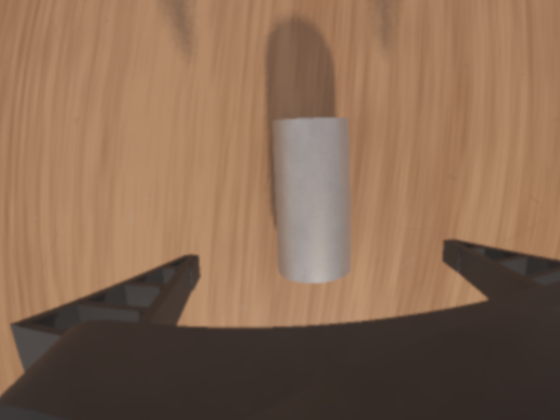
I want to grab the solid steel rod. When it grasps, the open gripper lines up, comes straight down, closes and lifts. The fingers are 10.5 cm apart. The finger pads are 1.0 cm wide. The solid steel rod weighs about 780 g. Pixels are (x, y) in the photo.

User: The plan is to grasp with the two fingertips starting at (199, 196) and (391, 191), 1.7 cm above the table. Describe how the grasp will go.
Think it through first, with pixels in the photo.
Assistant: Way in: clear.
The fingers overlap it by 2.3 cm from their tips.
Width at the pads: 3.9 cm
Once gripped, the pads press on it head-on.
Weight: about 780 g
Center of mass: (312, 196), 0.0 cm horizontally from the middle of where it's gripped
The pads can hold that.
Answer: It's held firmly, and lifts cleanly.
